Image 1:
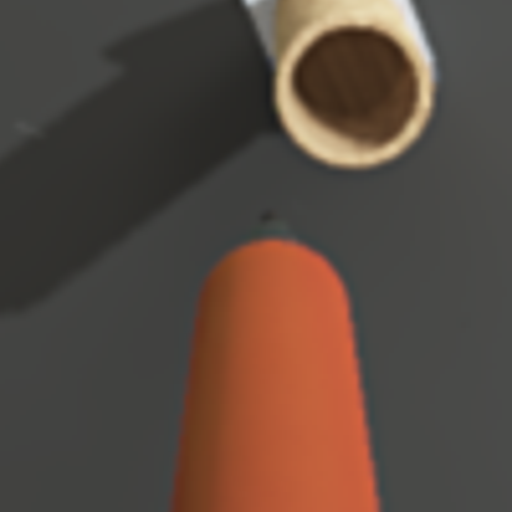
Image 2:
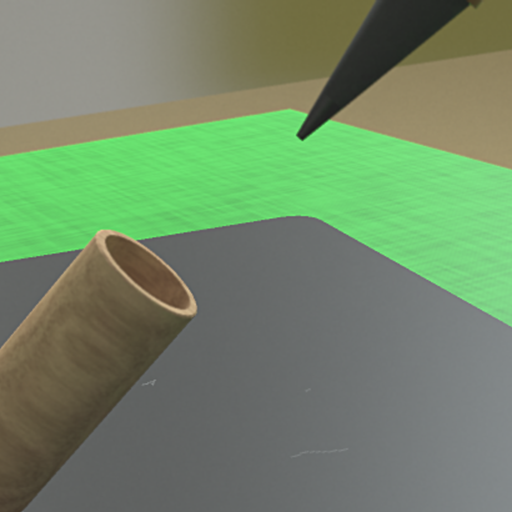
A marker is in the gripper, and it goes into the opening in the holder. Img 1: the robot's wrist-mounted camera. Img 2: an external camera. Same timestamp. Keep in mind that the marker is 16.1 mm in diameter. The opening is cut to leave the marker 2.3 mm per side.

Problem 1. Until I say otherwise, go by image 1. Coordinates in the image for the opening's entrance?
[354, 89]
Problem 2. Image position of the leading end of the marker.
[271, 217]
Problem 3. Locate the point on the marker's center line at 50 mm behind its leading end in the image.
[272, 373]
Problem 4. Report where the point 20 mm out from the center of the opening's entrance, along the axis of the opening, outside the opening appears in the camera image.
[362, 119]
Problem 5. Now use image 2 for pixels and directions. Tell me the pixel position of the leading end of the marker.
[299, 138]
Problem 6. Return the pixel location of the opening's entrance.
[148, 271]
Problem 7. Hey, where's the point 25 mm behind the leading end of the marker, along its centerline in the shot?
[397, 24]
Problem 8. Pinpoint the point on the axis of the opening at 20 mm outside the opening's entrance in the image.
[215, 193]
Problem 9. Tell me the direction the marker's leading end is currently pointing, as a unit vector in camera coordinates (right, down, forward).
[-0.64, 0.72, 0.26]
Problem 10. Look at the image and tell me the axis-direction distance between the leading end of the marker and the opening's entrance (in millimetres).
40.4 mm
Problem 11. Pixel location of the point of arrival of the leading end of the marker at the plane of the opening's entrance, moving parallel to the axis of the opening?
[152, 307]
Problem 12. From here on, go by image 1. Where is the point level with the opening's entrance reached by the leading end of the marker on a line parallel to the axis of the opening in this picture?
[270, 140]
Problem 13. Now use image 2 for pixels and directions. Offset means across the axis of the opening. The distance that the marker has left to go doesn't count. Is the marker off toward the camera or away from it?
toward
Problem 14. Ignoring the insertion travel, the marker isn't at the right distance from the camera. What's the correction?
Move it farther from the camera.
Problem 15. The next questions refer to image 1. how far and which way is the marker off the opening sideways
13.1 mm left
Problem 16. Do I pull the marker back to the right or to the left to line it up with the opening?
right
